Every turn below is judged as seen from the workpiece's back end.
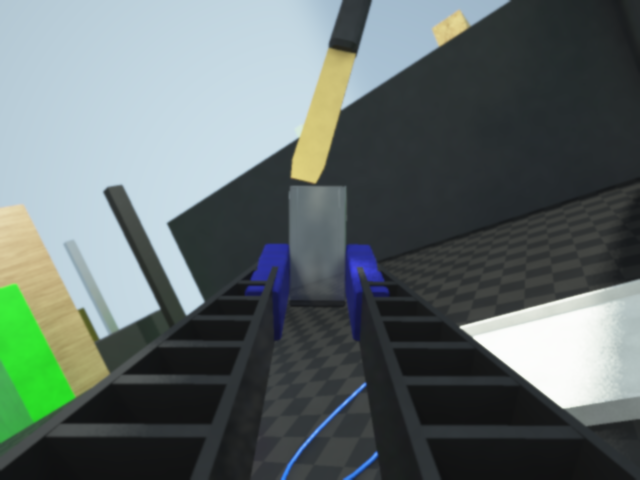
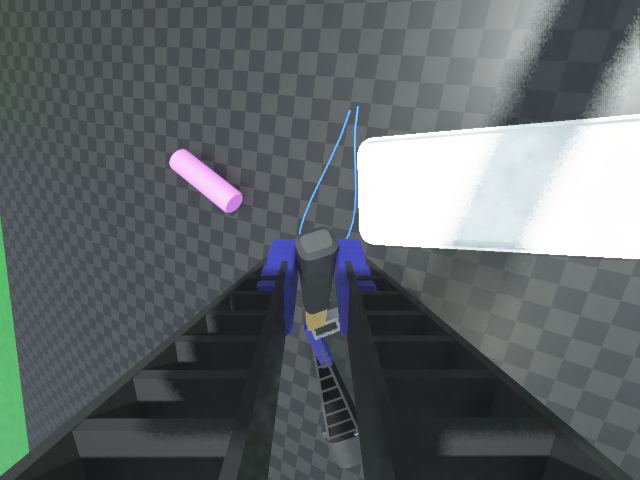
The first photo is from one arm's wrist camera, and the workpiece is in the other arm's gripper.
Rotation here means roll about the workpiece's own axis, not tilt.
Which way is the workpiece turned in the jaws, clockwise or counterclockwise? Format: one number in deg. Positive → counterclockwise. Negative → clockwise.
19

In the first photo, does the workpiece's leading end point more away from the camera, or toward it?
Toward
